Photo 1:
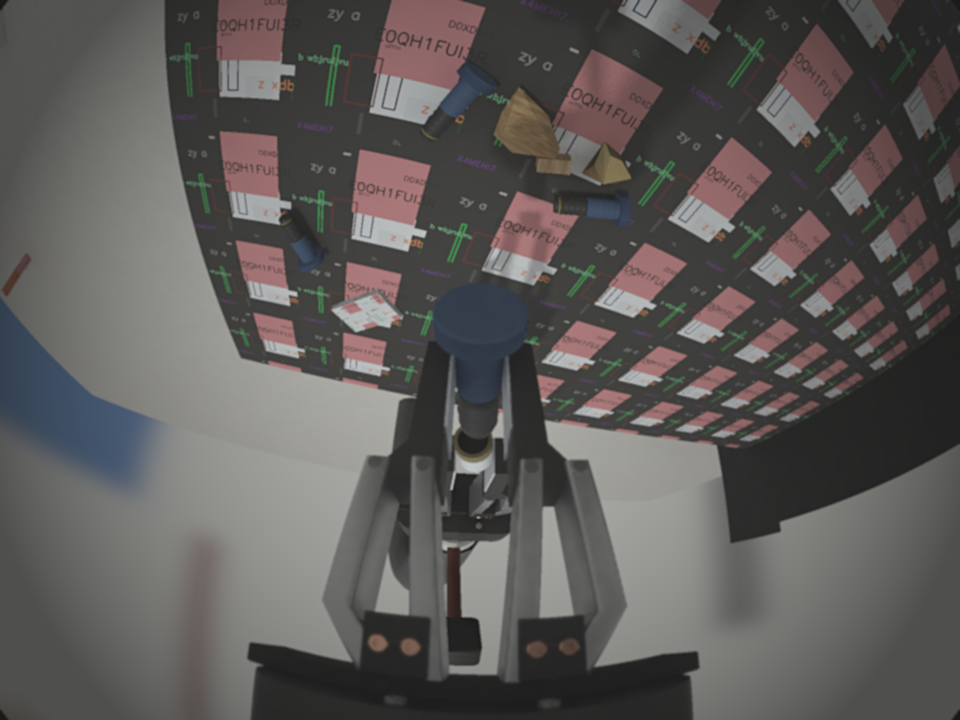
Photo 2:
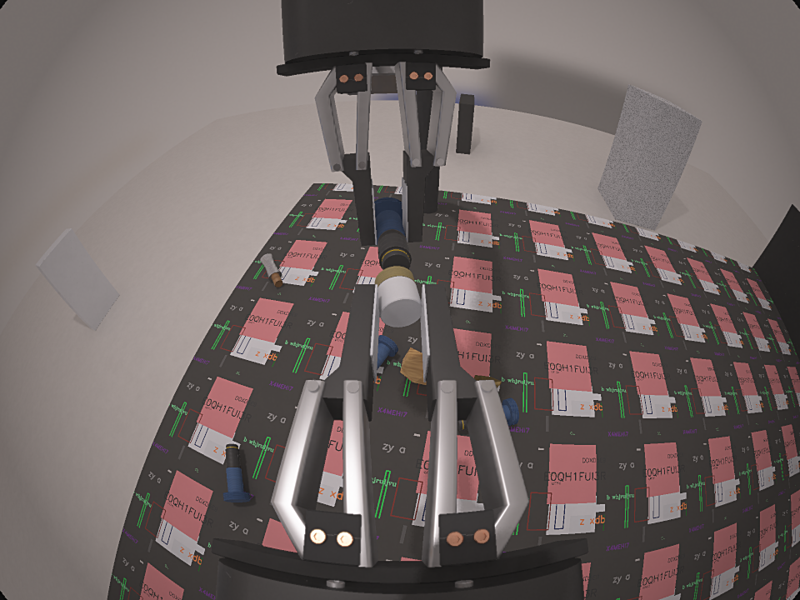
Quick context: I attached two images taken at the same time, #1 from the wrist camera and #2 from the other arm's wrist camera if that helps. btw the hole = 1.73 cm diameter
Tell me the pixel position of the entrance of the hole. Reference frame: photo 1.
[472, 439]
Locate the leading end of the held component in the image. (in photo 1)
[478, 425]
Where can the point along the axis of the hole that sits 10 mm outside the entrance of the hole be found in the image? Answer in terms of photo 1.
[471, 432]
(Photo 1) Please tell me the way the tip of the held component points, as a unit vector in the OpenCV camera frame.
[-0.02, 0.69, 0.72]
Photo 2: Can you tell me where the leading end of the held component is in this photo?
[396, 266]
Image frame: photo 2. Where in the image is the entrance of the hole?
[394, 281]
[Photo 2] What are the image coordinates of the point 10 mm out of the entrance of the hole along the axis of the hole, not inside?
[391, 269]
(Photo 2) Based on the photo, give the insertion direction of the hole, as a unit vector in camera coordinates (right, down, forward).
[0.17, 0.71, -0.68]
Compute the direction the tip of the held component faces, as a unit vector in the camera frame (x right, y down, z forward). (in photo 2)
[0.11, 0.61, -0.78]
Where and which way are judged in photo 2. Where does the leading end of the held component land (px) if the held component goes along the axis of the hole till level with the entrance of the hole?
[400, 282]
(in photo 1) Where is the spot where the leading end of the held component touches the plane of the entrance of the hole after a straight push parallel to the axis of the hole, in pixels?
[479, 436]
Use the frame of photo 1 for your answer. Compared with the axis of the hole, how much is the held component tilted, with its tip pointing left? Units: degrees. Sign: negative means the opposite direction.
5
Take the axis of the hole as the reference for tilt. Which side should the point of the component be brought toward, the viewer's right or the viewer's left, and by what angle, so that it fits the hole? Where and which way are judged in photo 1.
The viewer's right, 5°
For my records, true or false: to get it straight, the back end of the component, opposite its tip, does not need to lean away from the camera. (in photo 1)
True
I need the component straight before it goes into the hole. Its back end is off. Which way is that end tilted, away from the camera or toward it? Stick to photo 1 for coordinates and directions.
Away from the camera.
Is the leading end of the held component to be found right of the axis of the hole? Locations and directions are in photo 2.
Yes
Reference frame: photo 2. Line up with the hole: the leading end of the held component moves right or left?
Left
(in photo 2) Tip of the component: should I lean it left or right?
Right.
